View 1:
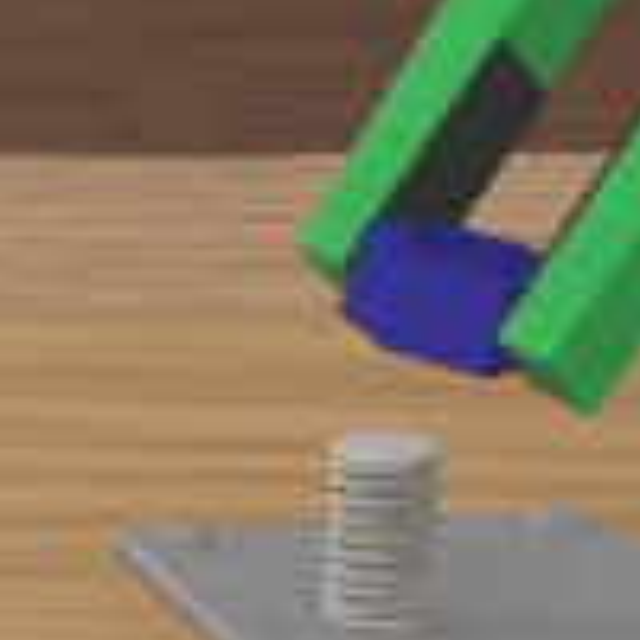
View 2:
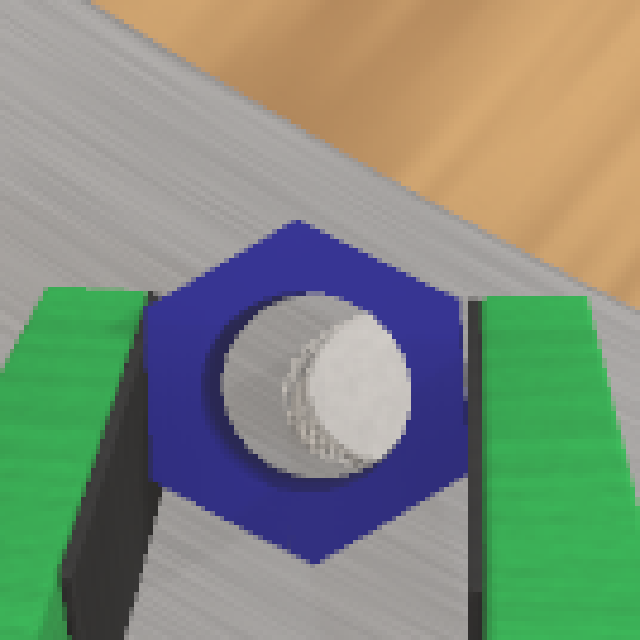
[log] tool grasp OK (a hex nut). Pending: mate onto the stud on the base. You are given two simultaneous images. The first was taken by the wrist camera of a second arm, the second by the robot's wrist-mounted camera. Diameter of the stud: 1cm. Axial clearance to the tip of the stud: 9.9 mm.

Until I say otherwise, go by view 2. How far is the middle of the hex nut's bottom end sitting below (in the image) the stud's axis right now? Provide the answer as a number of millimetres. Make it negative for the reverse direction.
0.5
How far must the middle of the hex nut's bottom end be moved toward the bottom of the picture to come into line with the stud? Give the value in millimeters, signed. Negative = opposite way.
-0.5
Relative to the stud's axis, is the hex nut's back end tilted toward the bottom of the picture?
Yes
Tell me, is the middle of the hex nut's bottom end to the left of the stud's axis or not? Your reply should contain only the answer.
Yes
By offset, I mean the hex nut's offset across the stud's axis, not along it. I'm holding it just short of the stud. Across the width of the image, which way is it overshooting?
To the left.
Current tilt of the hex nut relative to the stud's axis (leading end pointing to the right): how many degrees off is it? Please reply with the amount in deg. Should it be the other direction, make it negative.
11
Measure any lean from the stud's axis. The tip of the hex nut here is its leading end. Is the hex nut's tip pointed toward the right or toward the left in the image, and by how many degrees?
Toward the right, 11°
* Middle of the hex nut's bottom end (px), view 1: [441, 342]
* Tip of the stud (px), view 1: [386, 443]
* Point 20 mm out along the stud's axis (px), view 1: [399, 219]
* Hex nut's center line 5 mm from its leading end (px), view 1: [456, 288]
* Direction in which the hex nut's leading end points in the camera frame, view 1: [-0.22, 0.91, 0.34]
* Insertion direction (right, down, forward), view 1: [-0.02, 0.96, 0.27]
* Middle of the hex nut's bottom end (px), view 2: [319, 386]
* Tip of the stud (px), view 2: [385, 387]
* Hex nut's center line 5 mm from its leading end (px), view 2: [311, 389]
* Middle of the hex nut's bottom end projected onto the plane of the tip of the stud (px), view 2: [301, 393]
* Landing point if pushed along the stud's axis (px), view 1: [434, 454]
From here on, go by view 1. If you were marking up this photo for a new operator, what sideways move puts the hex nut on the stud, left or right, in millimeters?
Left, 4.2 mm
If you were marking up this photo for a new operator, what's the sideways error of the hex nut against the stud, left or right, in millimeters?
Right, 4.2 mm
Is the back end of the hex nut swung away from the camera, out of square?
No
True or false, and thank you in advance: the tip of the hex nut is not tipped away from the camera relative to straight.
False
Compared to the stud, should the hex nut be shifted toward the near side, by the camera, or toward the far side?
Toward the far side, 2.9 mm.
